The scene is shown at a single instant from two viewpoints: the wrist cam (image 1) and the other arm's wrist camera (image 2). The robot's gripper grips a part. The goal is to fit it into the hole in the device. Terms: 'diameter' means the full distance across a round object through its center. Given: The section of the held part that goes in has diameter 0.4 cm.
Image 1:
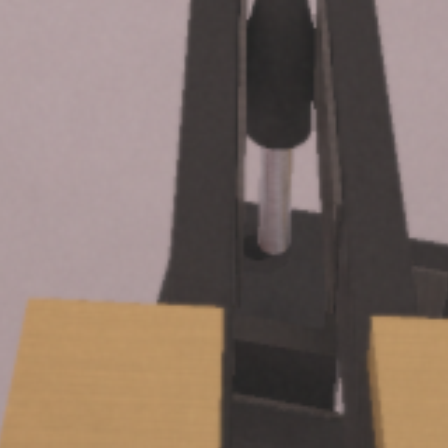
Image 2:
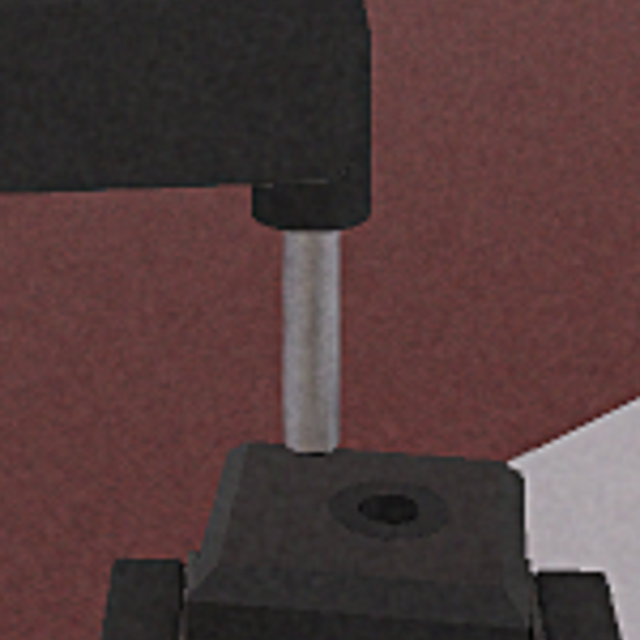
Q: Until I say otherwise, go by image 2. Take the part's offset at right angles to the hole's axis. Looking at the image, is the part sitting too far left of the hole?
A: Yes

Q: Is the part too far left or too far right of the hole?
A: left

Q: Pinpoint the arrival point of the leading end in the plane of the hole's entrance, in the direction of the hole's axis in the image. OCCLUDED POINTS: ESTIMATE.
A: (309,520)

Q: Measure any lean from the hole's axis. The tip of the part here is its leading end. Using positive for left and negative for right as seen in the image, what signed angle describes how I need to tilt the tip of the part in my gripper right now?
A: 2.1°

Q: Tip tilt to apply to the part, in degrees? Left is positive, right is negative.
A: +2.1°

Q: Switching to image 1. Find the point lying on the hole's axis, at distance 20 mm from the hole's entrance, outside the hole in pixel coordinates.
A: (262,116)

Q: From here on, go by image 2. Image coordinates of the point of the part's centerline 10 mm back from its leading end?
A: (311,319)

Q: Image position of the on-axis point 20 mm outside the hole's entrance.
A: (401,255)

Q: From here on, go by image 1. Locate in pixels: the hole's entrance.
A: (257,247)

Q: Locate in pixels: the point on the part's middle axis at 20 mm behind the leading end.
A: (277,112)

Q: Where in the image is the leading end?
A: (273,245)

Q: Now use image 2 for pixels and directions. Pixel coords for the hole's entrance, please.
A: (389,509)

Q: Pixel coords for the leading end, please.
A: (311,448)

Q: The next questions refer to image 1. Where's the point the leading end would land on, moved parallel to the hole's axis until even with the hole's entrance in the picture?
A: (271,283)

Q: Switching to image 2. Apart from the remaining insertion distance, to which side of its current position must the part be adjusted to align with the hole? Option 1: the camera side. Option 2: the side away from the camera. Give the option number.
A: 2

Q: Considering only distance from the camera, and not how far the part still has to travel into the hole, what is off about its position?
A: It is too close to the camera

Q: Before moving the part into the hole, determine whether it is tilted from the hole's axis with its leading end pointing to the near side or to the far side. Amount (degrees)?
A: 0.5° to the near side

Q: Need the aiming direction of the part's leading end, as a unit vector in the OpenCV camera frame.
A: [0.01, 0.98, 0.20]

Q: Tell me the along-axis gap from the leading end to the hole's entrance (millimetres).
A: 5.7
